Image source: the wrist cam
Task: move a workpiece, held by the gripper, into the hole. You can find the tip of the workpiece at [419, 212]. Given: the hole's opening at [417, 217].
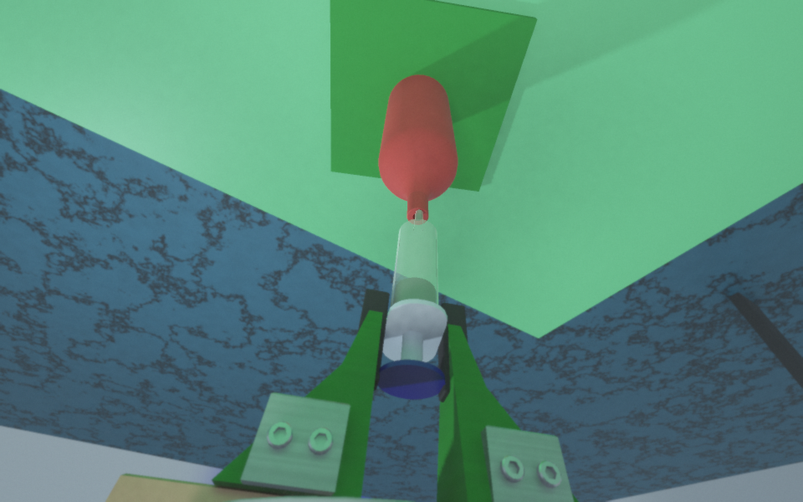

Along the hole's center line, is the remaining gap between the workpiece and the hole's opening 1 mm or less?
yes

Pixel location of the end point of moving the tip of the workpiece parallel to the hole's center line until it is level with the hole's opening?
[419, 212]

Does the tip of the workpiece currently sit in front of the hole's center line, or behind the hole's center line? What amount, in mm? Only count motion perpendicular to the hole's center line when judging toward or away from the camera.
2.6 mm in front

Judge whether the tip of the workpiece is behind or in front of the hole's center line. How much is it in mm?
2.6 mm in front

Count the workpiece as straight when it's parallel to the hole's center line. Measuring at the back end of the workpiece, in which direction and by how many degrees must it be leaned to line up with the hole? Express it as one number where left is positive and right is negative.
-2°

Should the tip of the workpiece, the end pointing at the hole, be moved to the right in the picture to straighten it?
No

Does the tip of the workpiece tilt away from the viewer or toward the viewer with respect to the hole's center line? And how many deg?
2° away

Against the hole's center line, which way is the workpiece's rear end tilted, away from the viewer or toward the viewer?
toward
